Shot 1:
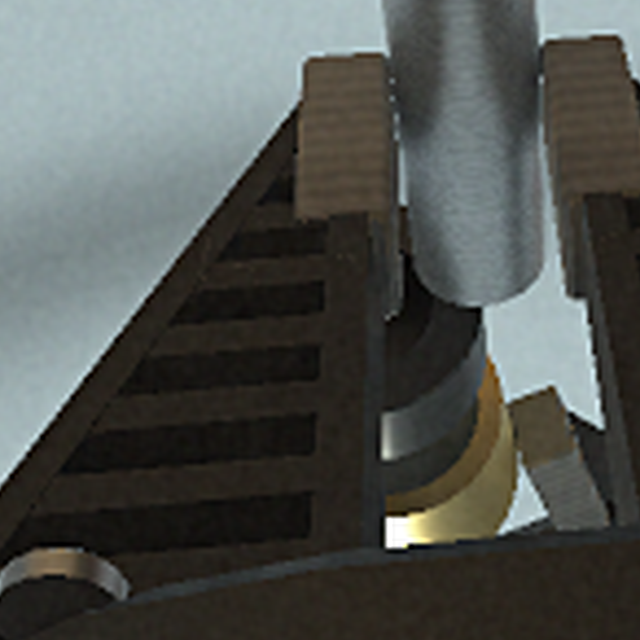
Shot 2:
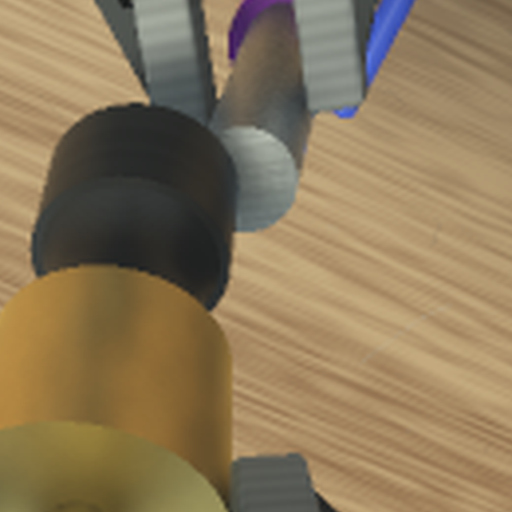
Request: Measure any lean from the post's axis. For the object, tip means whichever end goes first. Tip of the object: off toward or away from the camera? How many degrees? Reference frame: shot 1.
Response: Toward, 16°
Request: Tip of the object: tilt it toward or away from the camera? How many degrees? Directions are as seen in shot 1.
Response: Away, 16°
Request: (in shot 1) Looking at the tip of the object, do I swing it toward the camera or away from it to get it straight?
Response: Away
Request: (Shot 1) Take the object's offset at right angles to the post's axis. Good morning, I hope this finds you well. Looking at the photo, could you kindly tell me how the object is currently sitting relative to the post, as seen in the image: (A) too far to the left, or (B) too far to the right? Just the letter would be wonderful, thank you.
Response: A
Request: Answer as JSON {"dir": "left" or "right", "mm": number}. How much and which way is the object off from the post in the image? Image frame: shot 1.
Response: {"dir": "left", "mm": 10.4}
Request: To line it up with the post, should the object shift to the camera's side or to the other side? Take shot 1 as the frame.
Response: the other side
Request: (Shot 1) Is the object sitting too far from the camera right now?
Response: No
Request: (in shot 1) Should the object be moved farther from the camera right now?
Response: Yes
